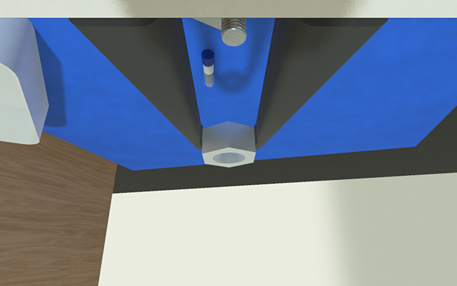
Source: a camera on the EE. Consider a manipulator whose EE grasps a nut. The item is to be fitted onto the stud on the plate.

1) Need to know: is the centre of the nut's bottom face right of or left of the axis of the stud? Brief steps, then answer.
Leading end at (228, 133), stud at (233, 38)
Gap along the axis ≈ 81.8 mm
Pushed straight on, it lands at (228, 34)
Its miss has a component of 5.5 px left
Scale that way ≈ 1.3 px/mm
Offset = 5.5 / 1.3 = 4.2 mm
So: Left
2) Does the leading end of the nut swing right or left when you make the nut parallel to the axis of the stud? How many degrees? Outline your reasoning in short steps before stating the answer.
Leading end at (228, 133)
10 mm back along its center line: (228, 148)
If it were straight, that would be at (228, 148)
The difference has a component of 0.4 px right
At about 1.56 px/mm, that's 0.4 / 1.56 = 0.3 mm
Its rear end leans asin(0.3 / 10) = 2° that way, so its leading end points left
So: Right, 2°
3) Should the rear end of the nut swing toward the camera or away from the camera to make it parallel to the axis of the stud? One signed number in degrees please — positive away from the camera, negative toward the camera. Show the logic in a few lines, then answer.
If it were straight, the nut would be seen about 67° from end-on
It's seen about 65° from end-on
Its rear end leans 67 - 65 = 2° toward the camera, so its leading end points away from the camera
So: 2
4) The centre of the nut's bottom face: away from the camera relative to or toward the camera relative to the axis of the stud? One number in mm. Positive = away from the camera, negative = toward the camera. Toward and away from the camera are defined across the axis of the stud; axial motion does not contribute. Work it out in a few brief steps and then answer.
Leading end at (228, 133), stud at (233, 38)
Gap along the axis ≈ 81.8 mm
Pushed straight on, it lands at (228, 34)
Its miss has a component of 3.3 px toward the camera
Scale that way ≈ 0.95 px/mm
Offset = 3.3 / 0.95 = 3.5 mm
So: -3.5
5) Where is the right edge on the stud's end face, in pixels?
(245, 38)
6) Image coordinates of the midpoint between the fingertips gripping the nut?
(228, 144)
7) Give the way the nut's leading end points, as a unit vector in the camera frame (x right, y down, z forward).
[-0.02, -0.92, 0.39]
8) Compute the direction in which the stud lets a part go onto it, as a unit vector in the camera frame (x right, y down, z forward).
[0.00, -0.93, 0.36]
